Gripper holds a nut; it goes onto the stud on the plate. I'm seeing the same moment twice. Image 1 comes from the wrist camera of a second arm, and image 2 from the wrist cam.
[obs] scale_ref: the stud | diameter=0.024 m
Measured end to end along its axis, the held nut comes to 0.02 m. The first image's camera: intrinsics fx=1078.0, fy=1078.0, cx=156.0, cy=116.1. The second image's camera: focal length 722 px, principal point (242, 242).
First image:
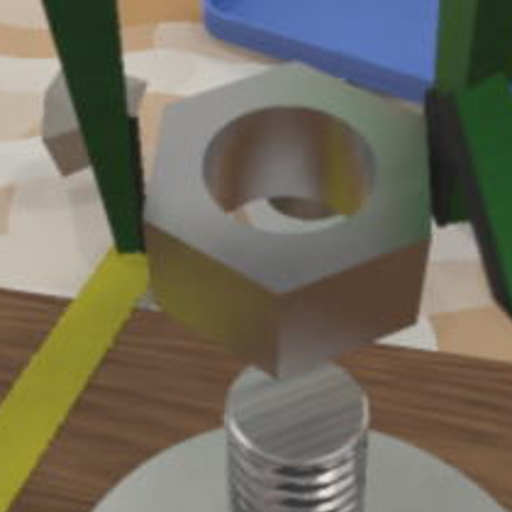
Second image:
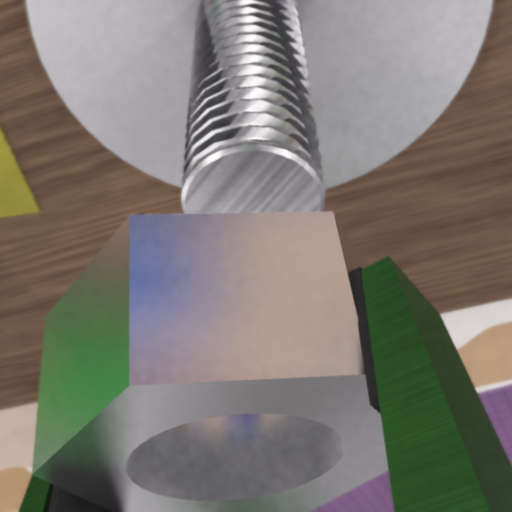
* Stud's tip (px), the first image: (296, 403)
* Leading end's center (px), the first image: (286, 255)
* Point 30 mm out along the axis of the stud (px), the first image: (298, 267)
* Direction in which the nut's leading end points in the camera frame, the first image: [0.07, 0.71, 0.70]
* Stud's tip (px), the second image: (252, 205)
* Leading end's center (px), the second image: (221, 309)
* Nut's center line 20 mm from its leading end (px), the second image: (235, 458)
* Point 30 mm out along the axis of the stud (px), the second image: (256, 354)
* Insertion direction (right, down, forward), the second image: [-0.01, -0.68, 0.73]
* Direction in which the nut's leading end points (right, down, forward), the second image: [-0.10, -0.78, 0.62]
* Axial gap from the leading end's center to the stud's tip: 26.4 mm
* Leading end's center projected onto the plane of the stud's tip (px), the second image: (224, 182)
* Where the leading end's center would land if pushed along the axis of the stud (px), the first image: (286, 373)
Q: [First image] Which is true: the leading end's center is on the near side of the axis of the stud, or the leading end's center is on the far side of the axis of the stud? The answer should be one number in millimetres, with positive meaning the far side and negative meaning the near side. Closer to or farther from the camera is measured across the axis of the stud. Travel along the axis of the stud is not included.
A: 6.4
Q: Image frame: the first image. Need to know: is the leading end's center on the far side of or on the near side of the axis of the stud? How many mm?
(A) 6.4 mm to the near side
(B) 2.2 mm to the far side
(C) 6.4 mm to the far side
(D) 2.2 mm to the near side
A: C
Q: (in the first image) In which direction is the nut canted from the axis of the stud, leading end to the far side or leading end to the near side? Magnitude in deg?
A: Far side, 10°
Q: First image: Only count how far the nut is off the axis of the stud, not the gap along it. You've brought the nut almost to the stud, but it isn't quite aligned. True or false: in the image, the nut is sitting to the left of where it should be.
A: True
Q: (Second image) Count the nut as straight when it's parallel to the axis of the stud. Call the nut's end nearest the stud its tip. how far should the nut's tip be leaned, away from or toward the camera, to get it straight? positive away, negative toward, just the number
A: +8°
